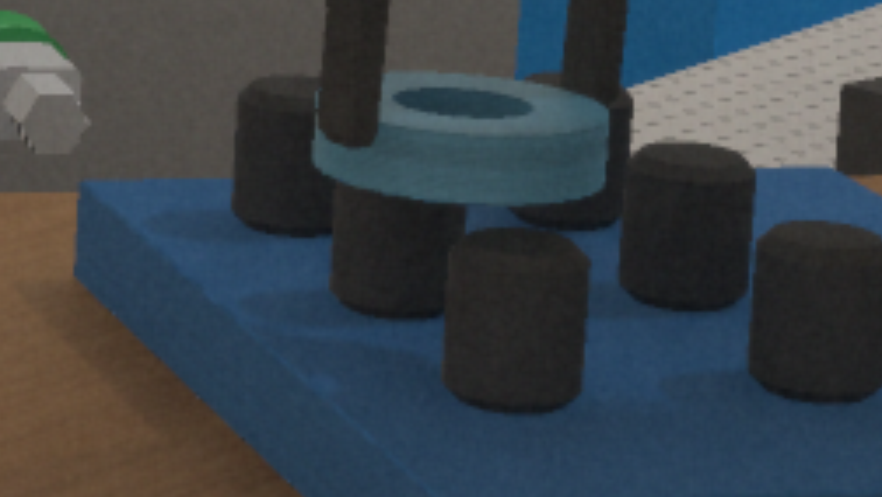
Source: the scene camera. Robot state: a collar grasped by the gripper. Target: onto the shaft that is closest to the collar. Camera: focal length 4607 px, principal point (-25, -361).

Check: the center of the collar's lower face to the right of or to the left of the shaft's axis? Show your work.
Leading end at (458, 171), shaft at (520, 241)
Gap along the axis ≈ 6.4 mm
Pushed straight on, it lands at (455, 217)
Its miss has a component of 66.8 px to the left
Scale that way ≈ 7.48 px/mm
Offset = 66.8 / 7.48 = 8.9 mm
Answer: left
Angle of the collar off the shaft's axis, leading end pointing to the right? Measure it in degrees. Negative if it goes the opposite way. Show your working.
Leading end at (458, 171)
10 mm back along its center line: (463, 99)
If it were straight, that would be at (463, 99)
The difference has a component of 0.2 px to the right
At about 7.43 px/mm, that's 0.2 / 7.43 = 0.0 mm
Its back end leans asin(0.0 / 10) = 0° that way
Answer: 0
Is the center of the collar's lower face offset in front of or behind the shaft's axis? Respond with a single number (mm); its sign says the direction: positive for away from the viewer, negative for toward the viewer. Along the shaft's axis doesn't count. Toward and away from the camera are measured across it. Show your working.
Leading end at (458, 171), shaft at (520, 241)
Gap along the axis ≈ 6.4 mm
Pushed straight on, it lands at (455, 217)
Its miss has a component of 18.5 px away from the viewer
Scale that way ≈ 1.86 px/mm
Offset = 18.5 / 1.86 = 9.9 mm
Answer: 9.9
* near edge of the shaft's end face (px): (520, 255)
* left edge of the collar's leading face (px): (313, 159)
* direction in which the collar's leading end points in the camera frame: [-0.06, 0.99, 0.11]
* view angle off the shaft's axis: 75°
